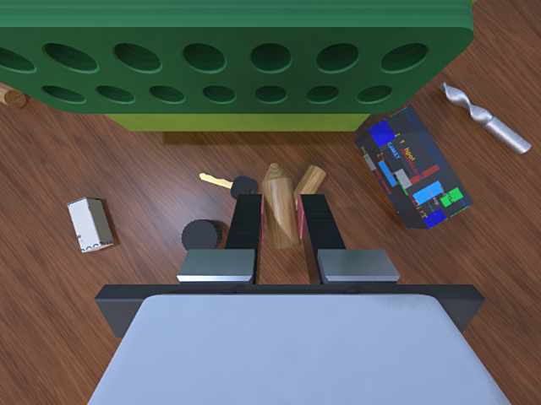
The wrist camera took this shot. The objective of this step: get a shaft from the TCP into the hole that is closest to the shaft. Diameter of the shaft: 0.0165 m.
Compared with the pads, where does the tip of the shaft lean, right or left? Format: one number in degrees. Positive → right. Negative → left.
-8.1

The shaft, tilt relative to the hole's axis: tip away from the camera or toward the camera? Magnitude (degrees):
1.0 deg away

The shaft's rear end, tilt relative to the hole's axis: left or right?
right

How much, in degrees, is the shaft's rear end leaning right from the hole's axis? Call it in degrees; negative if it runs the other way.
8.1

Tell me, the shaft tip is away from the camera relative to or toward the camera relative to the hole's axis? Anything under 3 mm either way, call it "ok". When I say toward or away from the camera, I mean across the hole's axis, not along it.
away

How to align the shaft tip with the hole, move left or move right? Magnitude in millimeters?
1.7 mm left

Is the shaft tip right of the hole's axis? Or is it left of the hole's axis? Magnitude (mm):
1.7 mm right
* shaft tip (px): [273, 164]
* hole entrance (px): [270, 95]
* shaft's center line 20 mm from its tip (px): [279, 200]
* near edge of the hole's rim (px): [270, 86]
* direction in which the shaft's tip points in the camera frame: [-0.14, -0.98, 0.10]
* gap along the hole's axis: 36.0 mm
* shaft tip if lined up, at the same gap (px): [270, 161]
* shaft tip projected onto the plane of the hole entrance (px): [273, 100]
